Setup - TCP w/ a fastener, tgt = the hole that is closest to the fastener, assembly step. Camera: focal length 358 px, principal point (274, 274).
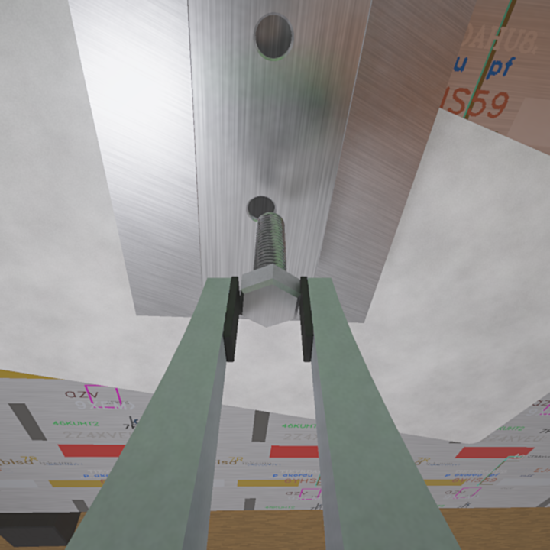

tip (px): (270, 224)
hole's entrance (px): (261, 209)
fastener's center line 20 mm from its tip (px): (270, 257)
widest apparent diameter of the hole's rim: 28 px
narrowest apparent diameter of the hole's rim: 25 px
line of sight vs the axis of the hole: 28 degrees
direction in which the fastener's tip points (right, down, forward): [0.00, -0.63, 0.78]
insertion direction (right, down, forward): [-0.04, -0.63, 0.78]
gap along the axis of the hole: 19.1 mm
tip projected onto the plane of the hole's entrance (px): (269, 198)
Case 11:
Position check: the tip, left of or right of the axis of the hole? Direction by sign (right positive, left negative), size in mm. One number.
3.3
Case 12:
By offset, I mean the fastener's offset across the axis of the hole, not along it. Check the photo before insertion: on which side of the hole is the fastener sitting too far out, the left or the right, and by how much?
The right, 3.3 mm
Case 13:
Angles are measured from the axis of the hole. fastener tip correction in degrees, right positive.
-2
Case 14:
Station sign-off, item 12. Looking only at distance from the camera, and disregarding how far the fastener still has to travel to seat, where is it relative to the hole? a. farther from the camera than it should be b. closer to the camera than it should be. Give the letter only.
b
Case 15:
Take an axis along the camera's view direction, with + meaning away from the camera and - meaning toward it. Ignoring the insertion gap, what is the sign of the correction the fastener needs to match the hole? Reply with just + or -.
+
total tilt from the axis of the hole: 2 degrees
